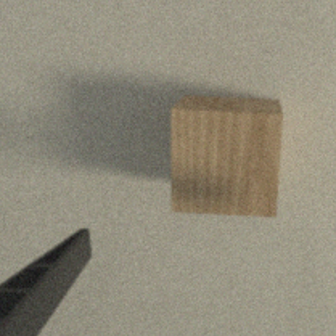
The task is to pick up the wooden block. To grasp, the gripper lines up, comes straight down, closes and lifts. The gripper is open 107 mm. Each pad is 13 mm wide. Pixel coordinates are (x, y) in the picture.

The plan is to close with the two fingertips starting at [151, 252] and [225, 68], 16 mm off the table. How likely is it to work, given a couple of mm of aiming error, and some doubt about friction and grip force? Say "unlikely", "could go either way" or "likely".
could go either way
